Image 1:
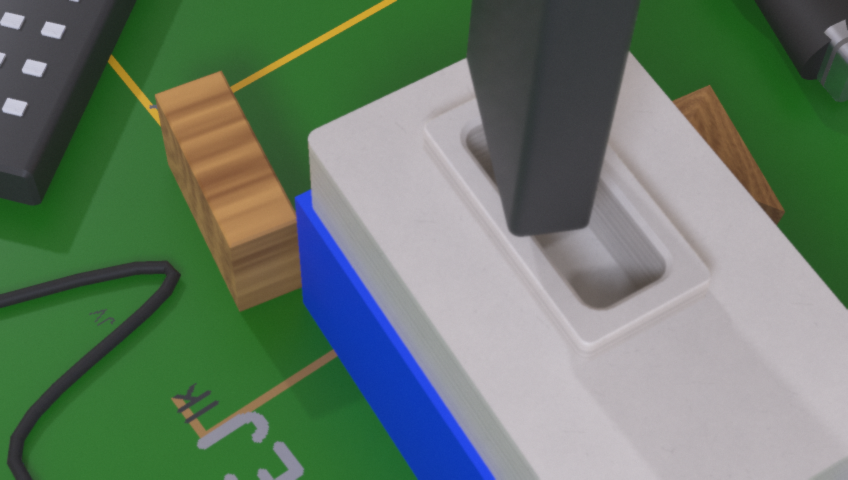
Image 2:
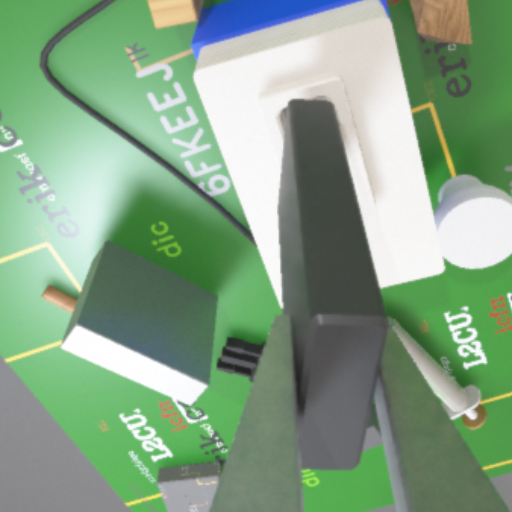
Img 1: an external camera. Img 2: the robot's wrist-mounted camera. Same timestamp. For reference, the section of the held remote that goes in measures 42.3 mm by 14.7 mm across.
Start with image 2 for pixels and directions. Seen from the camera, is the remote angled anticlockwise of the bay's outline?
No
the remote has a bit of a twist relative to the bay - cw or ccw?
cw
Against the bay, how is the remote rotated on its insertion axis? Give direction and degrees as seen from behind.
Clockwise 21°
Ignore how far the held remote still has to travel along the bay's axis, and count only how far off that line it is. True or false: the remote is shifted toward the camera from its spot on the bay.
True
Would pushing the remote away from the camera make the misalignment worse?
No
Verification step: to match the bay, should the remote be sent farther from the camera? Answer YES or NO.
YES
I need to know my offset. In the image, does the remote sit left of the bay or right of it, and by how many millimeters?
Left of it, 5.2 mm
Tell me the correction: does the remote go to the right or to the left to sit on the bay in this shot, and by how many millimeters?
To the right, 5.2 millimeters
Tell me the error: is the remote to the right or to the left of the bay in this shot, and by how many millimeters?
To the left, 5.2 millimeters
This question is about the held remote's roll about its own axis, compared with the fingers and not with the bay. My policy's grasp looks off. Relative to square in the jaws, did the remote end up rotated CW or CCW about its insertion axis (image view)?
CW
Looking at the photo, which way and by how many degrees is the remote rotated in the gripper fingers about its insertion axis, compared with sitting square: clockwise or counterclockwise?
clockwise, 7°
